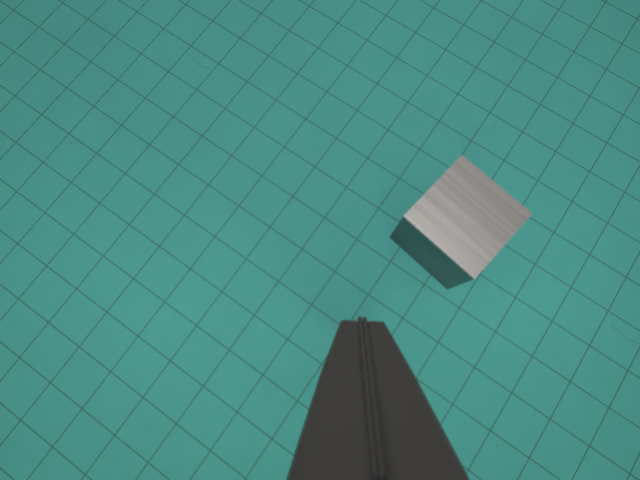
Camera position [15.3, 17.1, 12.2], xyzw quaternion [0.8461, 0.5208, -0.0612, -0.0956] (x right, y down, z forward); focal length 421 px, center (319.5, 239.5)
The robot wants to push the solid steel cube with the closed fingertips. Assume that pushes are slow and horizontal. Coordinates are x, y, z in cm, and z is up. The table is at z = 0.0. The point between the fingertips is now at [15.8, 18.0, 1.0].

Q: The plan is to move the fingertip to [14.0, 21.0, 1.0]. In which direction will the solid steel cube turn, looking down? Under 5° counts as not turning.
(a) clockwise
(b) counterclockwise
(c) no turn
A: a

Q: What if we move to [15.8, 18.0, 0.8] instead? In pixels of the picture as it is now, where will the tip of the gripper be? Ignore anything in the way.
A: [359, 340]

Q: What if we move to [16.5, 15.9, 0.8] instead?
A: [302, 404]
